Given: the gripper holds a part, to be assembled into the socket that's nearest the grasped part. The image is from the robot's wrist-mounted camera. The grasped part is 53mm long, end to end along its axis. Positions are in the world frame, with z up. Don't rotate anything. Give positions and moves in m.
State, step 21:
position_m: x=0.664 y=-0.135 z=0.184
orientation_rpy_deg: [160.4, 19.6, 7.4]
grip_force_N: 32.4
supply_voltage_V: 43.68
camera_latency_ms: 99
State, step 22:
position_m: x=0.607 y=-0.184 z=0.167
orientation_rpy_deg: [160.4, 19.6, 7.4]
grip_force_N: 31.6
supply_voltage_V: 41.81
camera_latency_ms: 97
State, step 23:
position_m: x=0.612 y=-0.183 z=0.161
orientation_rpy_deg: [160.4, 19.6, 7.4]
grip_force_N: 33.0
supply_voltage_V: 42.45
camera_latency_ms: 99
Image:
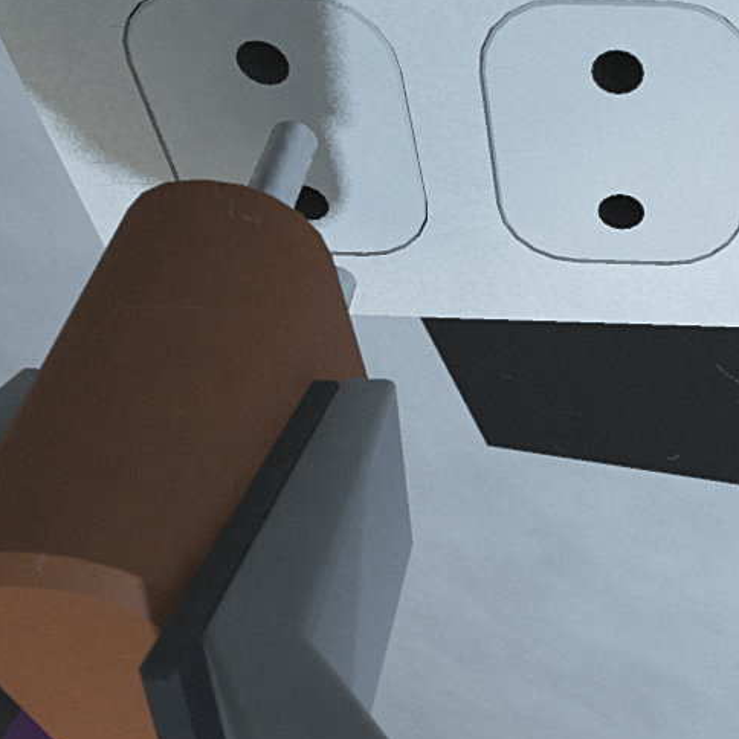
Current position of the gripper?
x=0.612 y=-0.183 z=0.161
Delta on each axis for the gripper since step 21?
x=-0.052 y=-0.048 z=-0.023
